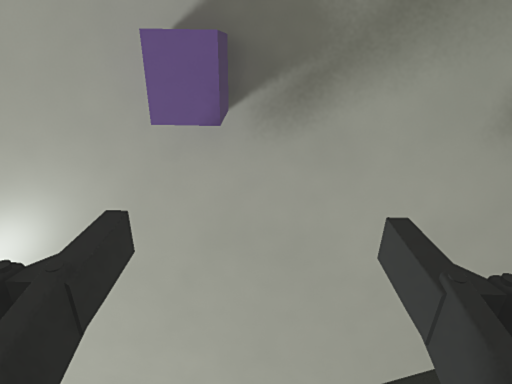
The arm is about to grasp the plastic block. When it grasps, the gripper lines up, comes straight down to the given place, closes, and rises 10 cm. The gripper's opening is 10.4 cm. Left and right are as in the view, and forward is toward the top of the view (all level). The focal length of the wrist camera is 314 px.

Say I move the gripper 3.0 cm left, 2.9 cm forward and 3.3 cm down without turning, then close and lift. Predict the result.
The fingers miss it, and close on air.
